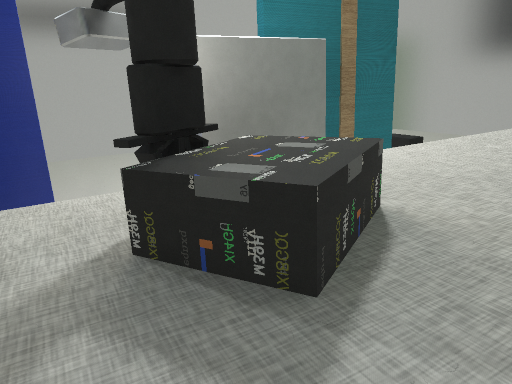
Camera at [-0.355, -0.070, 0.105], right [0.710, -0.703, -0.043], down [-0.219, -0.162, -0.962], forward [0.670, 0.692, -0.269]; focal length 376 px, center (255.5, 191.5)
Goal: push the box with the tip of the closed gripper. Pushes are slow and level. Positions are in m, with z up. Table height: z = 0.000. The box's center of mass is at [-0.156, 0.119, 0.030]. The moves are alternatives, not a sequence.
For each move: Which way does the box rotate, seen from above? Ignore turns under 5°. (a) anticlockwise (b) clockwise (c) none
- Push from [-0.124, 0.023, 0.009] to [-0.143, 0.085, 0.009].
c
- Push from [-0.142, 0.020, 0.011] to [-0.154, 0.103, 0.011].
c
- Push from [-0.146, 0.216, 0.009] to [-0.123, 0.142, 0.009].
b
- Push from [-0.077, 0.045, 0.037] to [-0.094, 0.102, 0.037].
a
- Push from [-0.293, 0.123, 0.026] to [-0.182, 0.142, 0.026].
b
